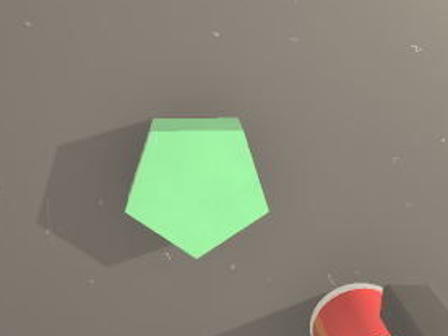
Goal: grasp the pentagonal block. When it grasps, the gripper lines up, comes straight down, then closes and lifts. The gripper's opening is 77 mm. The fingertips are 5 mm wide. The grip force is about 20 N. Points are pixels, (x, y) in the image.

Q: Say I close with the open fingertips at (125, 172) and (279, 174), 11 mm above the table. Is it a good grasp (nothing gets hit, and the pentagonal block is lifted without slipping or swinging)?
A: Yes.
